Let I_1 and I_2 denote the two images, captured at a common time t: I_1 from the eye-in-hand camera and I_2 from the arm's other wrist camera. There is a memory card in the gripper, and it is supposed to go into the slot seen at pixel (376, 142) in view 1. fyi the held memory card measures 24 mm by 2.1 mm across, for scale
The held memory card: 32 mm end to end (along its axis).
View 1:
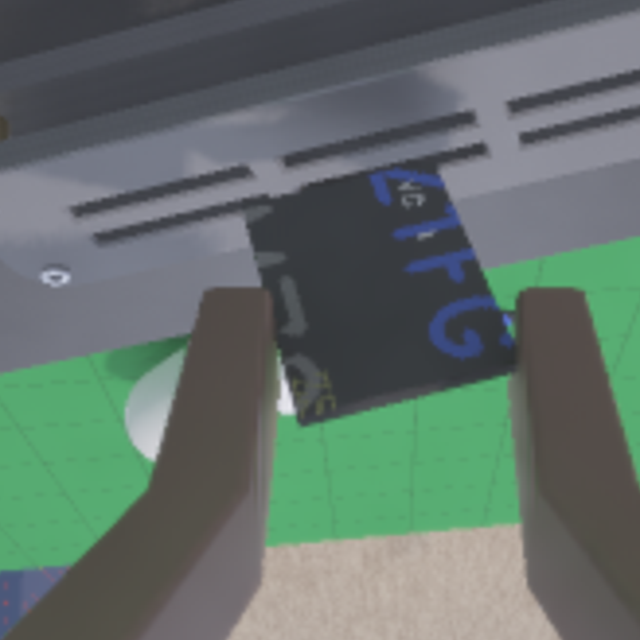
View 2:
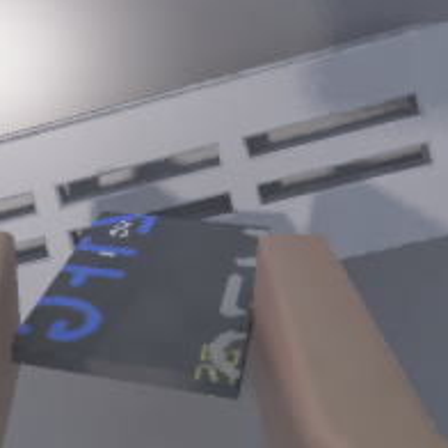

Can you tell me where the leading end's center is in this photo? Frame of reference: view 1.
(339, 187)

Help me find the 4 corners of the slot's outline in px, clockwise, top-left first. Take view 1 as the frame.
(277, 158), (471, 112), (476, 125), (285, 171)

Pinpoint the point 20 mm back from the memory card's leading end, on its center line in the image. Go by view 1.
(381, 308)

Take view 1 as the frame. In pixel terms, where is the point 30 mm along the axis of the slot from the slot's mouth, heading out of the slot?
(399, 364)

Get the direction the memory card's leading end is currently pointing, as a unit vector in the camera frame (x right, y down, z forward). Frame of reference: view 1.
[-0.27, -0.67, 0.69]

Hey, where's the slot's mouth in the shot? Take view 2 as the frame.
(150, 223)

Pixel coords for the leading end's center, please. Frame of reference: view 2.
(183, 224)

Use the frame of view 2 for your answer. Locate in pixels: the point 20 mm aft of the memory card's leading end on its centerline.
(147, 304)

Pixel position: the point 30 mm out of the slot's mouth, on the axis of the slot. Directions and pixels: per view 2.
(130, 296)

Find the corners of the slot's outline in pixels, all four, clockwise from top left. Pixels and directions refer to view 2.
(69, 233), (229, 193), (234, 212), (75, 251)

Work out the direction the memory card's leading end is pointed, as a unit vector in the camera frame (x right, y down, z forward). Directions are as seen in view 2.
[0.28, -0.30, 0.91]

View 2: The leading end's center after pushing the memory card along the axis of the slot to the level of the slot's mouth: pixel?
(184, 215)

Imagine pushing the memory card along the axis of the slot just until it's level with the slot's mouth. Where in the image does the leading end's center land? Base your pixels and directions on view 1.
(336, 151)

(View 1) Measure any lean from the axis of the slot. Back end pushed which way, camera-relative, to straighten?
Away from the camera.

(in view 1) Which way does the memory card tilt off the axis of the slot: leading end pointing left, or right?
Left

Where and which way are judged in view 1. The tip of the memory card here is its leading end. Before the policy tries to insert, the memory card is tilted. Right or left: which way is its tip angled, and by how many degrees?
Left, 11 degrees

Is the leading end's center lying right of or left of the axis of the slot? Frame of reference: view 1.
Left

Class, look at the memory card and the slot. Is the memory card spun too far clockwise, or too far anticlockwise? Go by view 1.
clockwise

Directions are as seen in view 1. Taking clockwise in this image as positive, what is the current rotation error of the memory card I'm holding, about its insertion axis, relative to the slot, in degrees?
+16°

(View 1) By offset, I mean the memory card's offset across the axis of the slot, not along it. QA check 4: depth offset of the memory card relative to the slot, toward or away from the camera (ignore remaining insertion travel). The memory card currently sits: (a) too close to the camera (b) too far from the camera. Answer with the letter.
b

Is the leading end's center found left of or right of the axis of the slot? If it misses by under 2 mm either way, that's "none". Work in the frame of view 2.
Right

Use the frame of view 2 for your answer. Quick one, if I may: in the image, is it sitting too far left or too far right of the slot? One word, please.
right

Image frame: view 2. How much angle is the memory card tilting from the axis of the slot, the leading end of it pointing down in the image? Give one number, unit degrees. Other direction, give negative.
-12

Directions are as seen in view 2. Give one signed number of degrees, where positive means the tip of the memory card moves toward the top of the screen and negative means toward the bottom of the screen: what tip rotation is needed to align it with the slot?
-12
